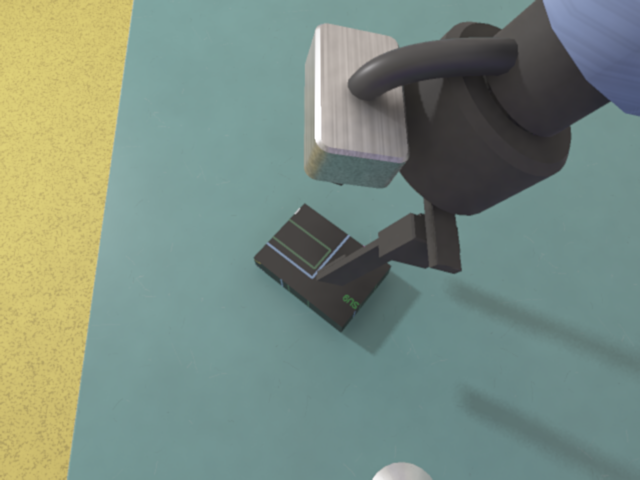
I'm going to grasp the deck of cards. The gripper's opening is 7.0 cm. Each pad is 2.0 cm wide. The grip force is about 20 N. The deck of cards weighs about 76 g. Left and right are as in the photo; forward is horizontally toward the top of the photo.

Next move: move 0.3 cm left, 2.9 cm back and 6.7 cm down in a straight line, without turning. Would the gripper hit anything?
Yes
